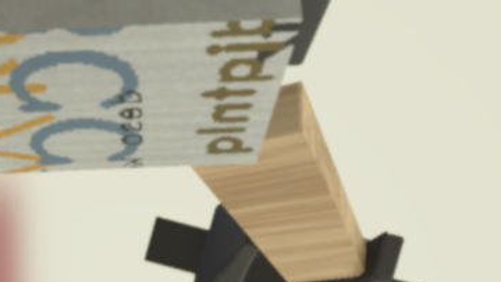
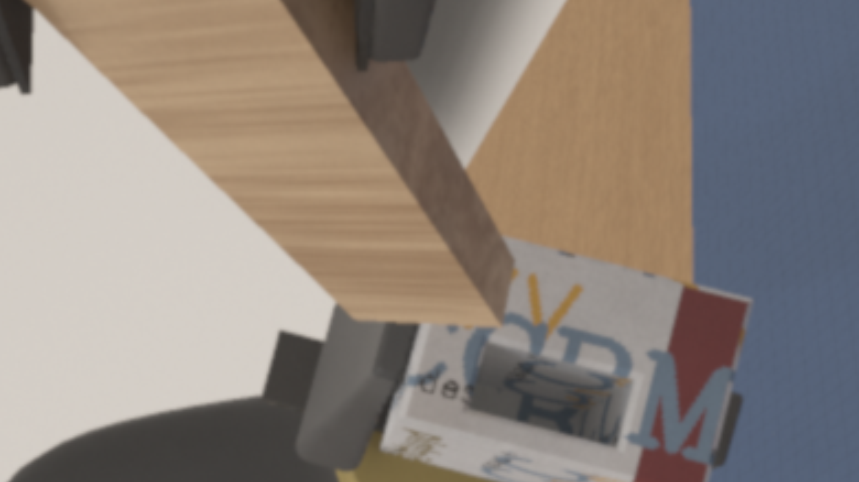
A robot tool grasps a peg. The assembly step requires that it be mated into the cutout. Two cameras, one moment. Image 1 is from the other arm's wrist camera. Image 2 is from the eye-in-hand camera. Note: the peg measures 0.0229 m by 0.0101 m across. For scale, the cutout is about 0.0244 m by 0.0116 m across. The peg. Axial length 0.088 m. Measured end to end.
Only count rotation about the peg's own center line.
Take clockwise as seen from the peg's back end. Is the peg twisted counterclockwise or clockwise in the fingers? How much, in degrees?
Clockwise, 16.2°

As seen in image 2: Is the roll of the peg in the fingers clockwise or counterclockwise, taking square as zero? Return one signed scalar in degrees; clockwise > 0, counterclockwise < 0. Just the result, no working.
16.2

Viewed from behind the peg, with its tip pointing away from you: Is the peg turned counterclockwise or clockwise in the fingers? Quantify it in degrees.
Clockwise, 16.2°

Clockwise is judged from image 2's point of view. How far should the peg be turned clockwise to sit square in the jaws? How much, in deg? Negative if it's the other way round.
-16.2

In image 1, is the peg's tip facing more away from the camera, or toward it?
Toward
